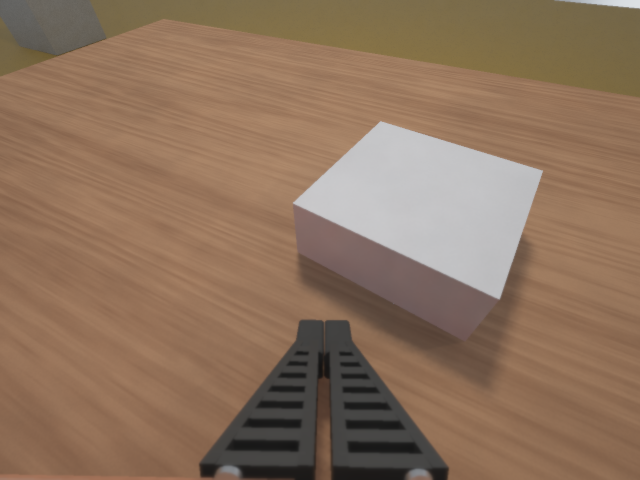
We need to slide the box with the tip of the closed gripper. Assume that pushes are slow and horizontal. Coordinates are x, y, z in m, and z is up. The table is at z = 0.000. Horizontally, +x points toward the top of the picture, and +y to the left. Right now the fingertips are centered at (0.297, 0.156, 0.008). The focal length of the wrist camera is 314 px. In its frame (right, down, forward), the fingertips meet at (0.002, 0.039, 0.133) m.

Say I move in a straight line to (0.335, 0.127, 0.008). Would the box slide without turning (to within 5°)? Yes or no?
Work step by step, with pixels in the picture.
The push goes from (324, 331) to (381, 260).
In the picture, it goes mostly up.
The center of mass is at (415, 212). Projected to the push's height, it's at (411, 225).
The push's line passes through the center of mass.
Pushing up, through the center of mass, slides it with almost no turn.
Answer: Yes
